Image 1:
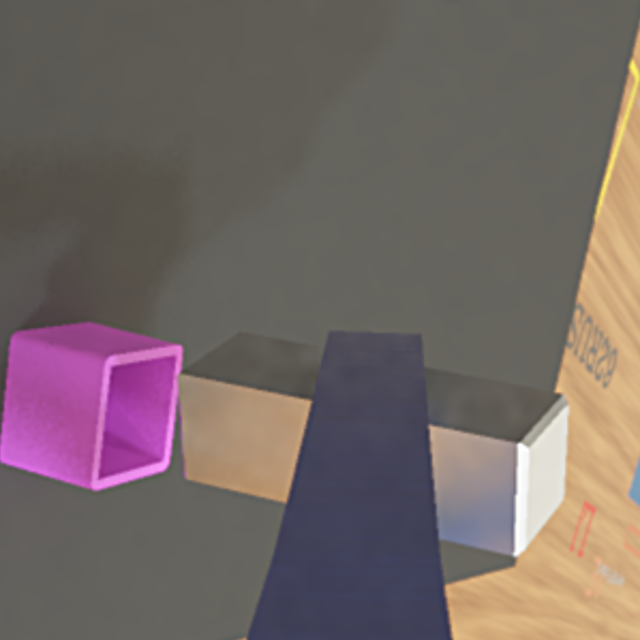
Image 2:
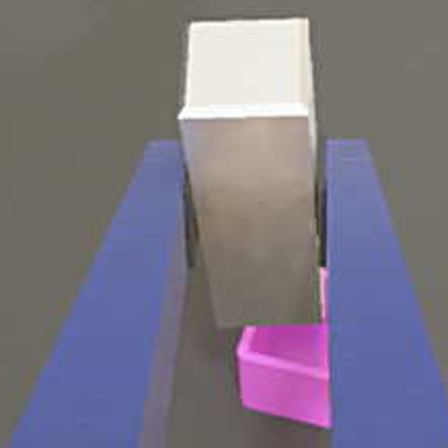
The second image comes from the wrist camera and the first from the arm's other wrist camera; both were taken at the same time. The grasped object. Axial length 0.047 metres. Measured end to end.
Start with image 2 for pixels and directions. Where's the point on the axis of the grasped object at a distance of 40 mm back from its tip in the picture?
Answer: (249, 102)
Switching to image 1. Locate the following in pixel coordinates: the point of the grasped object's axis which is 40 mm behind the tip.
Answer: (490, 463)
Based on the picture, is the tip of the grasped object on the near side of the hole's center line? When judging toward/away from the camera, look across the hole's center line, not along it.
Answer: yes
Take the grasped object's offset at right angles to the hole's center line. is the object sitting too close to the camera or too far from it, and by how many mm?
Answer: too close to the camera, 4.4 mm
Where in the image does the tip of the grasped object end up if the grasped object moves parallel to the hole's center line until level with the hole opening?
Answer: (129, 382)
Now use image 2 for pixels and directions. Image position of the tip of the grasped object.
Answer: (271, 285)
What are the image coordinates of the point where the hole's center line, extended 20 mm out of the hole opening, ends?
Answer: (311, 245)
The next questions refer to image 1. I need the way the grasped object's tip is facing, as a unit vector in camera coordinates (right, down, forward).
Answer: [-0.91, -0.20, 0.36]
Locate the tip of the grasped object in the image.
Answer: (207, 403)
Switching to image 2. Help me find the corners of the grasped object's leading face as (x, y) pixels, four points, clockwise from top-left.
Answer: (226, 248), (317, 246), (317, 323), (223, 325)
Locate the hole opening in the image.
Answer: (311, 320)
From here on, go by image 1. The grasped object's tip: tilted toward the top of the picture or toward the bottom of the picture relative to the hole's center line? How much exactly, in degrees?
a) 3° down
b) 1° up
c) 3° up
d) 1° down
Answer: a
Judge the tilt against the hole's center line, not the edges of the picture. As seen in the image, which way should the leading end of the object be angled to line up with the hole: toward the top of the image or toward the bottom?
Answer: top
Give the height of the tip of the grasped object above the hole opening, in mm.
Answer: 12.3 mm
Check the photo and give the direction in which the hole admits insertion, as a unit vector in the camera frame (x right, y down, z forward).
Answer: [-0.90, -0.24, 0.36]
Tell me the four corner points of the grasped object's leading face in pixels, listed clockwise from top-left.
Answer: (176, 376), (231, 338), (236, 428), (183, 469)
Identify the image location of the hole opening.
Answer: (138, 415)
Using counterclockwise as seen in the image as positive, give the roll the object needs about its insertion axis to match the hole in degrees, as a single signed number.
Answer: -16
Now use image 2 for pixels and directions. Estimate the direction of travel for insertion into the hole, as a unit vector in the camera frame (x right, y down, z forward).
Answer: [0.00, 0.58, 0.81]
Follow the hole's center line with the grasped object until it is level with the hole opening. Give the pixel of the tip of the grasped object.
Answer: (273, 329)
